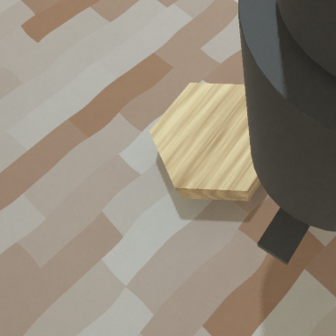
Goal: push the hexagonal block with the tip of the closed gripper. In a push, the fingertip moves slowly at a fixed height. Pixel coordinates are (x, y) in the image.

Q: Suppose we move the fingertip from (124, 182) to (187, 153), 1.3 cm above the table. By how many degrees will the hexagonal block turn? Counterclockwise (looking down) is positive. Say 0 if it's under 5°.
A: 0

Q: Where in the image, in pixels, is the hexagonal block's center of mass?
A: (218, 140)

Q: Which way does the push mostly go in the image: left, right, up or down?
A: right
